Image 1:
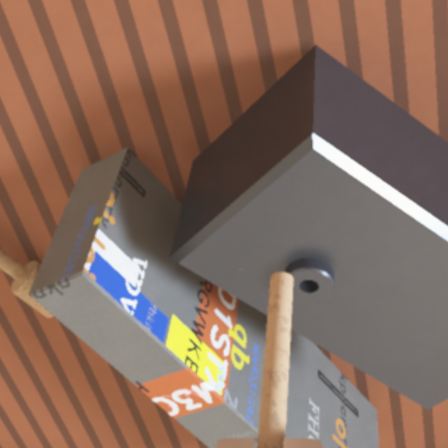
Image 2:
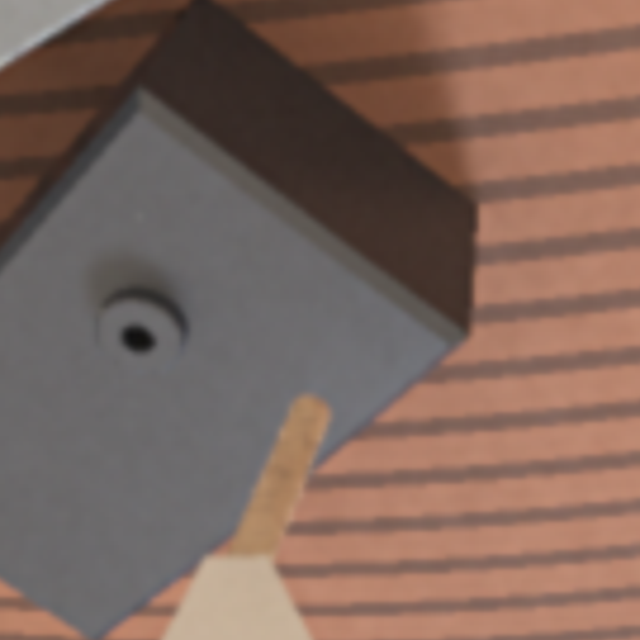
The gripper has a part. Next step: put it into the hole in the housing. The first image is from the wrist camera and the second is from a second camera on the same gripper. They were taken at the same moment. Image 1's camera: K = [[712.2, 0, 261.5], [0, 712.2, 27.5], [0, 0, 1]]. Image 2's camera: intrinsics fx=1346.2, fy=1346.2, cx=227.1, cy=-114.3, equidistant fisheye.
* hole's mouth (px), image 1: (309, 286)
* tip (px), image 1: (282, 278)
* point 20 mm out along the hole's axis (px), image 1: (306, 367)
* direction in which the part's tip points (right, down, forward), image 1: [0.08, -0.61, 0.79]
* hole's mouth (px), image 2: (137, 339)
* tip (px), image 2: (311, 411)
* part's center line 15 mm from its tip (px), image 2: (274, 499)
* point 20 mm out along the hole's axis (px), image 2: (94, 436)
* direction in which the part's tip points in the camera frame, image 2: [0.29, -0.27, 0.92]
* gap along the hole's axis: 18.2 mm
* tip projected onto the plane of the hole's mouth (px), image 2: (332, 319)
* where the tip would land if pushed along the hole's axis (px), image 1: (286, 208)
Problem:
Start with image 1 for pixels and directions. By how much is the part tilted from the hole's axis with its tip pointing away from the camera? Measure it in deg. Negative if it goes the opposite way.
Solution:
-5.9
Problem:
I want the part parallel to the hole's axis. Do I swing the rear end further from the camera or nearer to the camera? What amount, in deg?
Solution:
5.9° nearer
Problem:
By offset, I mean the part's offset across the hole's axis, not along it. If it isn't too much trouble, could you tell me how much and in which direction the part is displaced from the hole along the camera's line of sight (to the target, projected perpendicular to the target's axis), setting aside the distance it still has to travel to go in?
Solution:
24.6 mm toward the camera
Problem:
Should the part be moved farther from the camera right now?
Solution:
Yes
